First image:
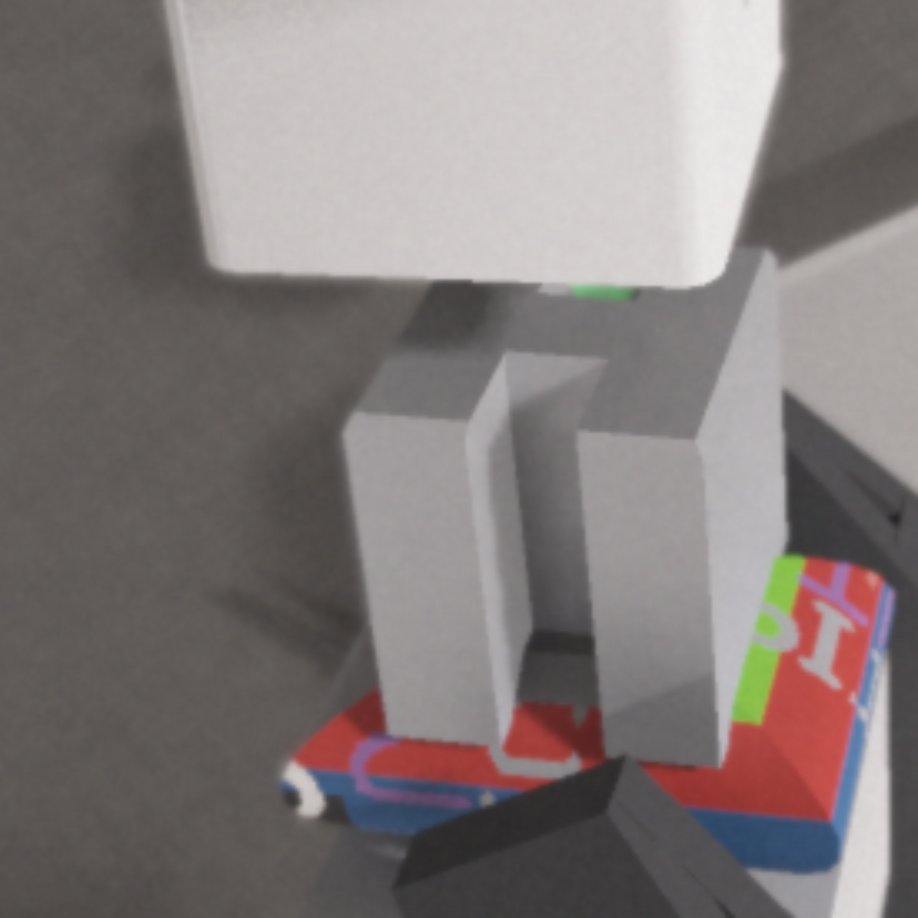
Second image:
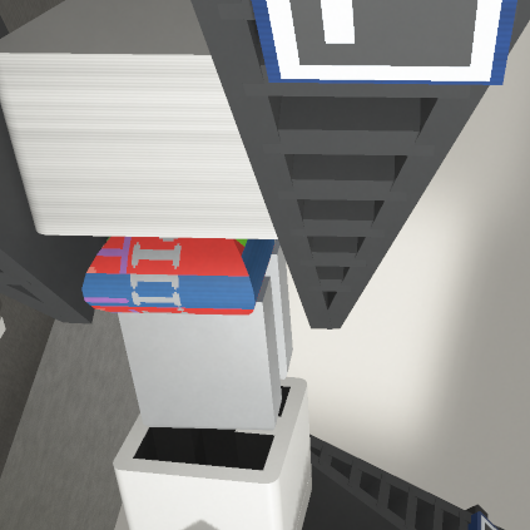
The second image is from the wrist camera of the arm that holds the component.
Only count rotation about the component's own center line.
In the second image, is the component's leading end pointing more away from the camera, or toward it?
Away
